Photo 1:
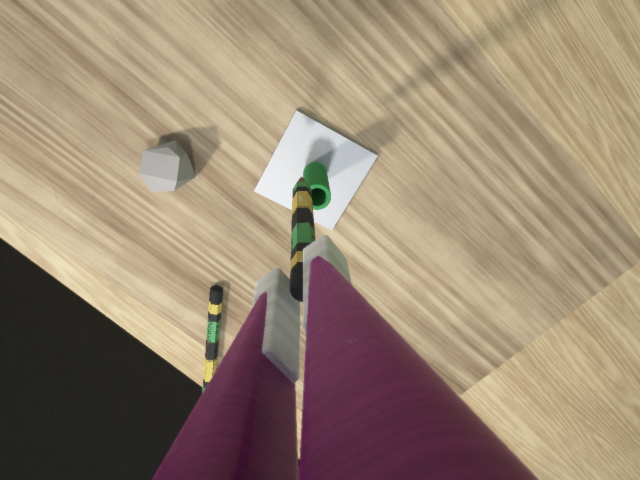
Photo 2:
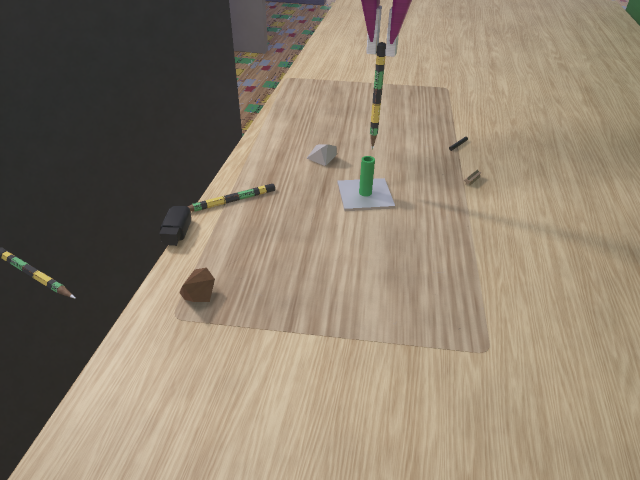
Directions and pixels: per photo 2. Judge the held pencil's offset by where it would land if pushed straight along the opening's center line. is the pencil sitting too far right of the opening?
yes
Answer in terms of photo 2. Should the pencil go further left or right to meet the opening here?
left
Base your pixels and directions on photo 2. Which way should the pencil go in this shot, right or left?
It should go left.
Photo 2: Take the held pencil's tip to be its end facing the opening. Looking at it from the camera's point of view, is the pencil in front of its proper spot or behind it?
behind
